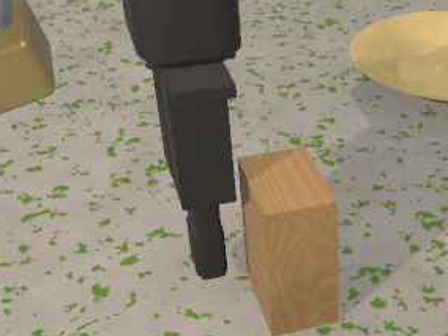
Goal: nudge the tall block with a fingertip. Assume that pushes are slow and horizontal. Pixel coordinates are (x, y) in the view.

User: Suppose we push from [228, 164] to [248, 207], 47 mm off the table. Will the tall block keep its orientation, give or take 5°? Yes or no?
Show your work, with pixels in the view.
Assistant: In the view, it goes mostly down.
The center of mass is at [288, 241]. Projected to the push's height, it's at [287, 219].
The push's line passes left of the center of mass.
Pushing down, left of the center of mass, turns it counterclockwise.
Answer: No
